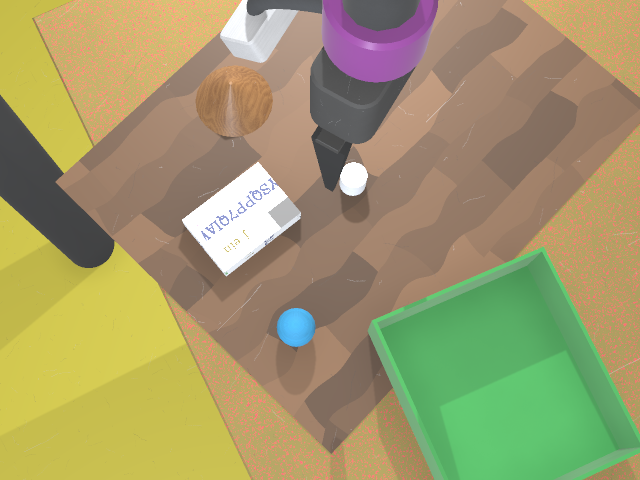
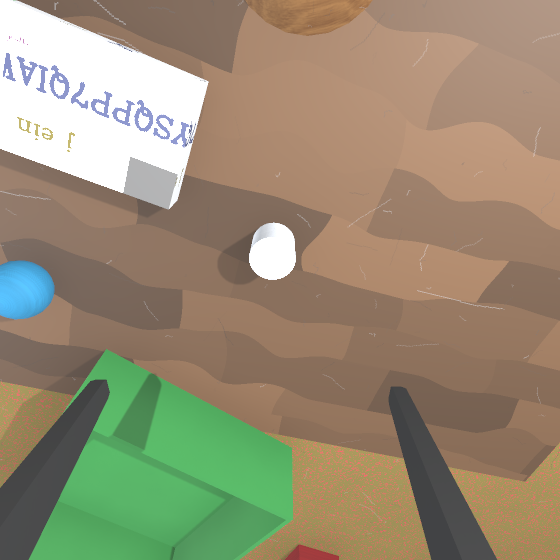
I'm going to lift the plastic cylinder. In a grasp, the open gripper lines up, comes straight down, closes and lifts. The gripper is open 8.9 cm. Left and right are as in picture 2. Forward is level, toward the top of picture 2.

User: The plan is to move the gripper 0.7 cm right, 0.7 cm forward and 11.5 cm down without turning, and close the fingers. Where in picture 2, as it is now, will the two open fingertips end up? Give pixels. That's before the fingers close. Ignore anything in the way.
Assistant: [201, 235] and [355, 238]

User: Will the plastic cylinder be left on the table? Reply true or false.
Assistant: false
